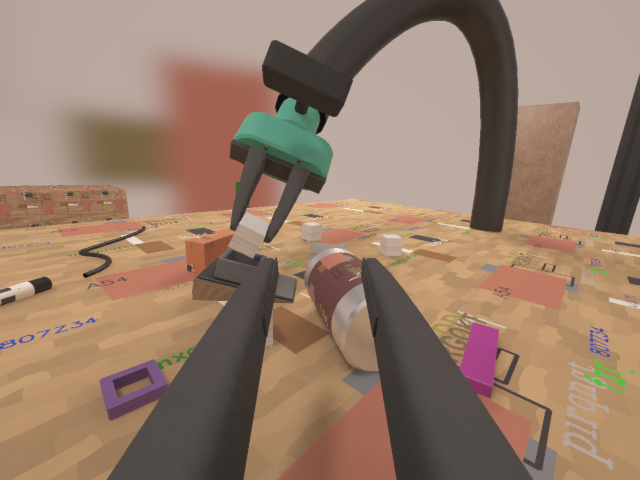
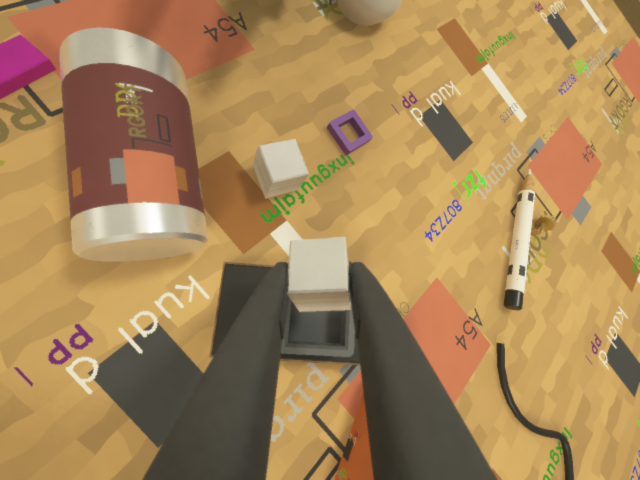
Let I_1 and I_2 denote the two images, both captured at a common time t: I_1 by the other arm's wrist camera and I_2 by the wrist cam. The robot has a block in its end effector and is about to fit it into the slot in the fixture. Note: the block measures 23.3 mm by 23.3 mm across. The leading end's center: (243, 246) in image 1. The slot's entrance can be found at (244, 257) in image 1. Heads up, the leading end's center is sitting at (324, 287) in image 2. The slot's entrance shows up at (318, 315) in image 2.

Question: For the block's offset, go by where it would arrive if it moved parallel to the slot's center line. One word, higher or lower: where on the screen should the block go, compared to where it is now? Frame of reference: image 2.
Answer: lower

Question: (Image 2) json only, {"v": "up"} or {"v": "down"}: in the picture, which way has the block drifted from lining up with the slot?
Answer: {"v": "up"}

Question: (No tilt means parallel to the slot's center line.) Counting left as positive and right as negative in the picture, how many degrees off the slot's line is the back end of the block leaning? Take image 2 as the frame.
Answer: 13.9°

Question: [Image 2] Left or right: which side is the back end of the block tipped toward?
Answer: Left

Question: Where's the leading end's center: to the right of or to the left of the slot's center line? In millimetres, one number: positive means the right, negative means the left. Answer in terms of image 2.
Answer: 1

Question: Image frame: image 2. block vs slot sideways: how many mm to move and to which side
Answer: 1 mm, left

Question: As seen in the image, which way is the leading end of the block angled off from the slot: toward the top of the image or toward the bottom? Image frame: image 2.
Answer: bottom

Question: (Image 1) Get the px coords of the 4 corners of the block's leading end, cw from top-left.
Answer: (235, 234), (257, 245), (251, 258), (228, 247)

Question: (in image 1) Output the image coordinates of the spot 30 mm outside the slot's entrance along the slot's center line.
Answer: (250, 227)

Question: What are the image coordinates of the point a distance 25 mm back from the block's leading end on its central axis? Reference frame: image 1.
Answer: (254, 225)

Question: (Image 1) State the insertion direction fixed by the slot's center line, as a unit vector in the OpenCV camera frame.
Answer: [-0.27, 0.93, 0.24]

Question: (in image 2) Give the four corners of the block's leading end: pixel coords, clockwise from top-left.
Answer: (303, 267), (346, 265), (348, 308), (301, 310)

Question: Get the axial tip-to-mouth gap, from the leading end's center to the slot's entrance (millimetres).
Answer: 15 mm

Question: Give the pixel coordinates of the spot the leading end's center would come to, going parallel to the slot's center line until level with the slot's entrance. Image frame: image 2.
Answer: (321, 289)

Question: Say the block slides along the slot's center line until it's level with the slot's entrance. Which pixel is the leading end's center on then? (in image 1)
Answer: (240, 261)

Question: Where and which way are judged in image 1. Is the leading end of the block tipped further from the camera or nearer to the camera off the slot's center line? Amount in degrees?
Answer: further, 17.6°

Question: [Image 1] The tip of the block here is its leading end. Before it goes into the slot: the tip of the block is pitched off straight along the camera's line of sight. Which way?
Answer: Away from the lens
